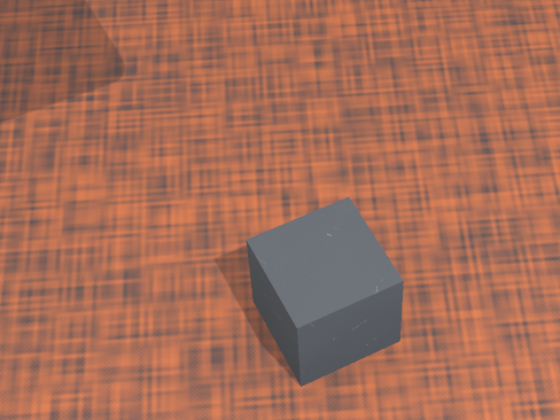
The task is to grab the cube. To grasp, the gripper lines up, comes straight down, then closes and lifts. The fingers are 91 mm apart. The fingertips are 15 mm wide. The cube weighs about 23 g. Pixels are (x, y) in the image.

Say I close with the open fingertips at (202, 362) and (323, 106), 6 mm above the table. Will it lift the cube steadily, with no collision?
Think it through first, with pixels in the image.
Way in: clear.
The fingers overlap it by 23 mm from their tips.
They only catch its edge, so the first finger pushes it aside.
Answer: No
